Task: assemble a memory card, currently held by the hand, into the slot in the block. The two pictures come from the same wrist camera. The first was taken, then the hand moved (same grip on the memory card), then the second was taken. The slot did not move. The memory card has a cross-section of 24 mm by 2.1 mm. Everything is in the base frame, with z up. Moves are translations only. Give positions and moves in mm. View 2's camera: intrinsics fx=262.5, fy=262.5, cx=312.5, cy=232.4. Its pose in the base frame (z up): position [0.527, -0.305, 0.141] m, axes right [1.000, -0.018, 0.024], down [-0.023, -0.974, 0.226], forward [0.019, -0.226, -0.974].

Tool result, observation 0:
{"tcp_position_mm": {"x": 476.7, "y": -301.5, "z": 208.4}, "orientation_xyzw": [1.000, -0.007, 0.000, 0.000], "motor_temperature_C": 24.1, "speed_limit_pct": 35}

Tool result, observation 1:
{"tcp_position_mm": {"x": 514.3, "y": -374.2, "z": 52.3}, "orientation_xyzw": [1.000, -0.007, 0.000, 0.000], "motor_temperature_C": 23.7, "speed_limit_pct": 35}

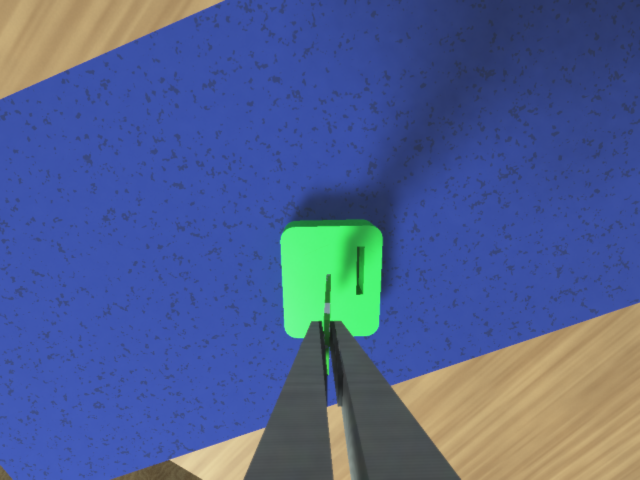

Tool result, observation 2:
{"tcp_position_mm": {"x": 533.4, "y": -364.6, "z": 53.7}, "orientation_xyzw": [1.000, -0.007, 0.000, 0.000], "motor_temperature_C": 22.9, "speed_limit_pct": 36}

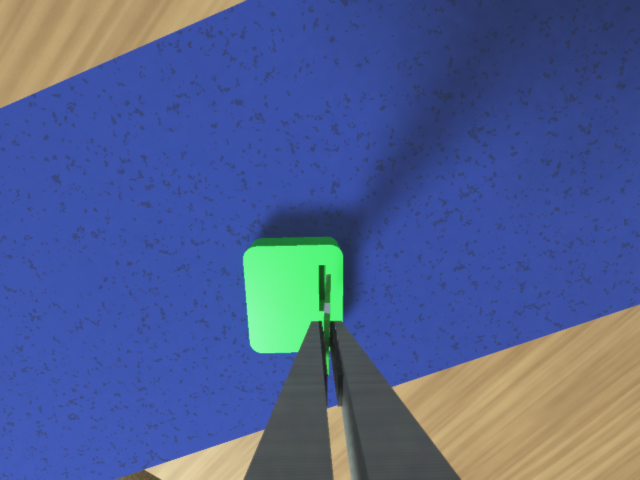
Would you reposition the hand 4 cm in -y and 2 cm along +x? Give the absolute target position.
{"x": 553.4, "y": -404.6, "z": 53.7}

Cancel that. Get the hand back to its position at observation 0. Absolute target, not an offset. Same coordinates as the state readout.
{"x": 476.7, "y": -301.5, "z": 208.4}

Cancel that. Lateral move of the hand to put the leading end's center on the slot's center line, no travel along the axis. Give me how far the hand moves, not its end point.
{"x": -2.0, "y": -2.1, "z": 0.0}
